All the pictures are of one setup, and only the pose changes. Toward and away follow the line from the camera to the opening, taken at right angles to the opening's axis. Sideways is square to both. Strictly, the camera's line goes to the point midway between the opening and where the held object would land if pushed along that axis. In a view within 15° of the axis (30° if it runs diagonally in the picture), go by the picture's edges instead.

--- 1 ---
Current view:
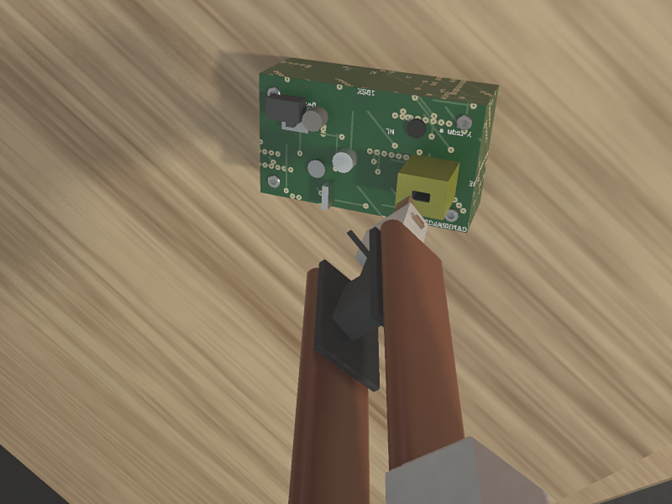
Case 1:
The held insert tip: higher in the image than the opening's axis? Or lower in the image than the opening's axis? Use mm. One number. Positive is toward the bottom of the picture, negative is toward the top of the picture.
-3.3
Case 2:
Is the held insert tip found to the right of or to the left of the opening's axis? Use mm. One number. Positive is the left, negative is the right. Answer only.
1.2
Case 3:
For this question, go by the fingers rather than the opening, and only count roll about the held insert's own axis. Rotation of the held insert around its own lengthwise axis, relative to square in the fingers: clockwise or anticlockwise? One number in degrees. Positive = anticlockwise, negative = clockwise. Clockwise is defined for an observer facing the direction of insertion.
0
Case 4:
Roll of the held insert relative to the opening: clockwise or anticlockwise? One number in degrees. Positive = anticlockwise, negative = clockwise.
43
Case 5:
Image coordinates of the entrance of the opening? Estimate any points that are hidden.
(420, 196)
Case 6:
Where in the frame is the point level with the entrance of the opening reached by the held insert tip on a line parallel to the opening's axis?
(417, 185)

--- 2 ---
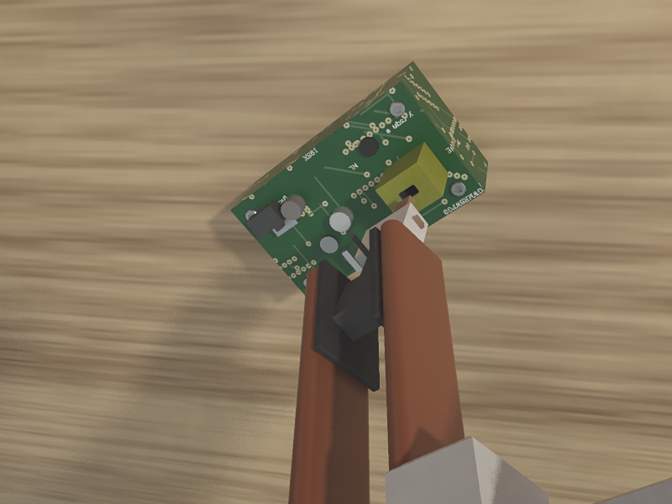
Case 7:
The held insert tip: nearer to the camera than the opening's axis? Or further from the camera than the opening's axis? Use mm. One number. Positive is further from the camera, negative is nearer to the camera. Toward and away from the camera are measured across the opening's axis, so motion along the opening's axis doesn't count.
0.0
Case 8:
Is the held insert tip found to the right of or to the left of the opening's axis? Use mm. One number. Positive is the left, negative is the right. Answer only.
0.0
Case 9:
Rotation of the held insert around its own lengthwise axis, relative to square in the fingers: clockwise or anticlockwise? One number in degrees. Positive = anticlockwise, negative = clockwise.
0
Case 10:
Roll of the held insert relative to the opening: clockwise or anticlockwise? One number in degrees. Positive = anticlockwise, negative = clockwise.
0
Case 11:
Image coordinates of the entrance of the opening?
(408, 193)
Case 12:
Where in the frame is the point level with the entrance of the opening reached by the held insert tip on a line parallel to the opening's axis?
(408, 193)

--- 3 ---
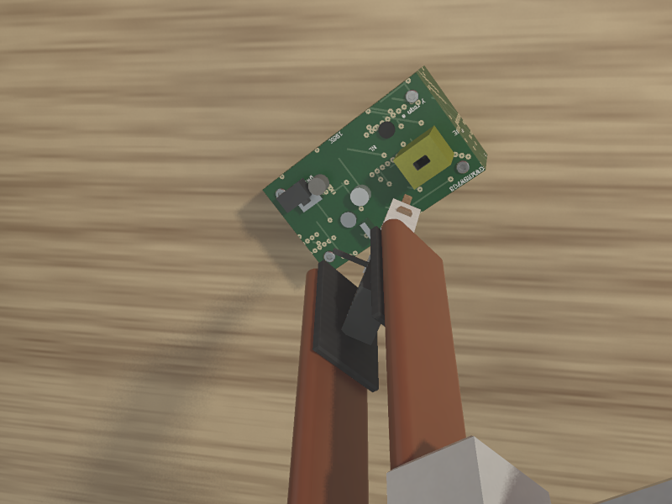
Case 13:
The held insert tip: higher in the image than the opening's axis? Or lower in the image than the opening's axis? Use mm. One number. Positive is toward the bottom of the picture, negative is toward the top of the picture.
1.0
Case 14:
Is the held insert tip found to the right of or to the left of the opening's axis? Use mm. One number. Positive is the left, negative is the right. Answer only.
-0.6
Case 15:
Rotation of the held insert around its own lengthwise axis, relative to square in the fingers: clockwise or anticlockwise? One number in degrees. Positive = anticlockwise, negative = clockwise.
31
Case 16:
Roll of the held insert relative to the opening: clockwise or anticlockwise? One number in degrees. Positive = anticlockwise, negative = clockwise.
31
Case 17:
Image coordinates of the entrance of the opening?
(421, 162)
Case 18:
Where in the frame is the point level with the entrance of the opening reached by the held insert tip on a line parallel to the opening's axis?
(423, 165)

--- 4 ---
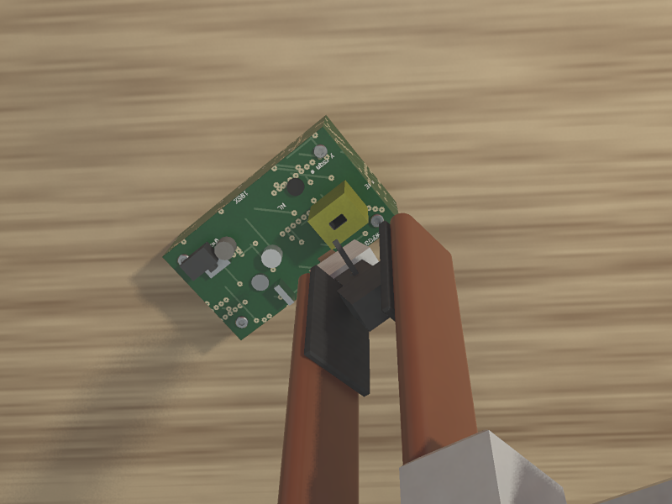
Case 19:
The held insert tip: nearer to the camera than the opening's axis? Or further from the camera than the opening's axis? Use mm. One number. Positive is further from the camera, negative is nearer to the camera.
3.3
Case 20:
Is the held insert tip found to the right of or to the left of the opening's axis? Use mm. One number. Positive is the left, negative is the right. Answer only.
2.4
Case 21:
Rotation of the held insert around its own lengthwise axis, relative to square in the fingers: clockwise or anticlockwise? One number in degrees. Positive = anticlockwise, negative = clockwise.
-8
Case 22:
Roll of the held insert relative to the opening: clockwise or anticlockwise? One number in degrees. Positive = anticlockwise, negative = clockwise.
-7
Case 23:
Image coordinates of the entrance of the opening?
(338, 222)
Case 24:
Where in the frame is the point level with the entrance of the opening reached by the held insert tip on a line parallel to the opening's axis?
(329, 231)

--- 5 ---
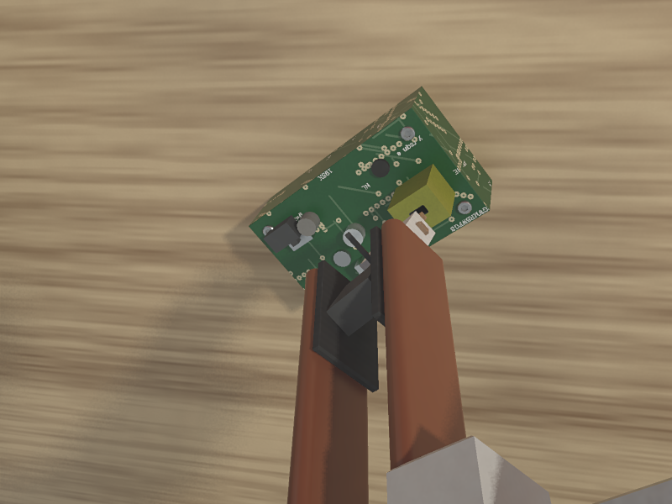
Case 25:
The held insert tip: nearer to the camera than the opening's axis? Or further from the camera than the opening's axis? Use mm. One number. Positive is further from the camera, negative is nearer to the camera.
-6.1
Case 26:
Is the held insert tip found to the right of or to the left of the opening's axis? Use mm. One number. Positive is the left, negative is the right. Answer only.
-0.4
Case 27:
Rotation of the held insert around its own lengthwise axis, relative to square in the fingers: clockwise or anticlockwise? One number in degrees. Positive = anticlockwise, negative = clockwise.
7
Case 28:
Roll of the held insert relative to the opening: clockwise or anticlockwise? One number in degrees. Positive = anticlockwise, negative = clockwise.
7
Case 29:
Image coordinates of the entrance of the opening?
(418, 212)
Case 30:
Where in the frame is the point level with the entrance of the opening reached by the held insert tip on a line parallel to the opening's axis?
(425, 195)

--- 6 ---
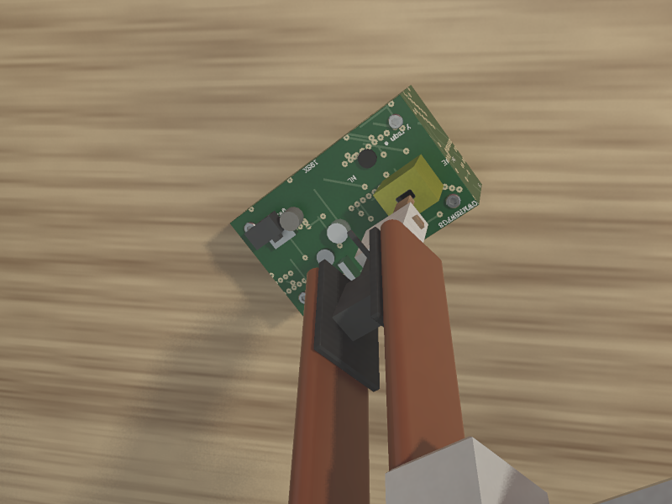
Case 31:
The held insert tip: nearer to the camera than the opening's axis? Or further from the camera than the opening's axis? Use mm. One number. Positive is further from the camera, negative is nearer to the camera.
-2.3
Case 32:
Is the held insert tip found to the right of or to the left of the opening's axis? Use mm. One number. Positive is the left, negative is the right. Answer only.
-0.5
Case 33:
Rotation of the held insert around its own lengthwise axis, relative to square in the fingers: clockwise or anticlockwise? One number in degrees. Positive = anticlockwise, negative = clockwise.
0
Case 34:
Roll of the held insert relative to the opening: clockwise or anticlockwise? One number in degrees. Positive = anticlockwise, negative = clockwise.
0
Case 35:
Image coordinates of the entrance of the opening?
(405, 197)
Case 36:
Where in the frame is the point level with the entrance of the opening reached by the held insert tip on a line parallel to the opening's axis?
(410, 191)

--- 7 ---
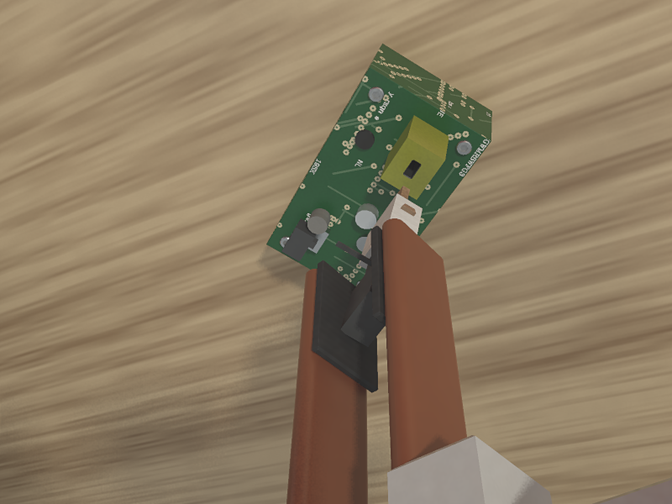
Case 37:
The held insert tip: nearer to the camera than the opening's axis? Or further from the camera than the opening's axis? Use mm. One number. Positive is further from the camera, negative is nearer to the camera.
3.5
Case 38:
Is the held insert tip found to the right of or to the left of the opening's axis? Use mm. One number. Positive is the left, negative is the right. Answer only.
1.0
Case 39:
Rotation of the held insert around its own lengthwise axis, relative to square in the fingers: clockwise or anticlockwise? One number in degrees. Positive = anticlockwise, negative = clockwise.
20
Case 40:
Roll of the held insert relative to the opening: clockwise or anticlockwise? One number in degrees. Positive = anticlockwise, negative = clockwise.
0
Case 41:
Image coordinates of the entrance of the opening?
(412, 169)
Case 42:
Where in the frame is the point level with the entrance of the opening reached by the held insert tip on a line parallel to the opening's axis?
(405, 179)

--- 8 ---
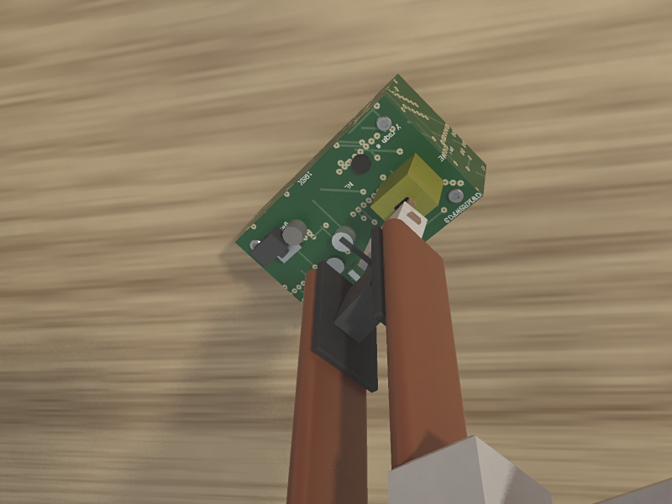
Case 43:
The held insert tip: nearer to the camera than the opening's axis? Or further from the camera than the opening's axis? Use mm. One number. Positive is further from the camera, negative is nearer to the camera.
-1.9
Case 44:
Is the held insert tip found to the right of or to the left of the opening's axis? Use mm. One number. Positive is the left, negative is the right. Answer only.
-1.0
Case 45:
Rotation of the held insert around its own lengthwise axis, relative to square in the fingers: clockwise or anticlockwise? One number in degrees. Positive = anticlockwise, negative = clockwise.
14
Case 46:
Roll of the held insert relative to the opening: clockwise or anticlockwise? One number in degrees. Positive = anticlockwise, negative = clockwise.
7
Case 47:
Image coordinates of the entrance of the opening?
(403, 206)
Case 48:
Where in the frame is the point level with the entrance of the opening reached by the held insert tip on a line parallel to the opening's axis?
(409, 201)
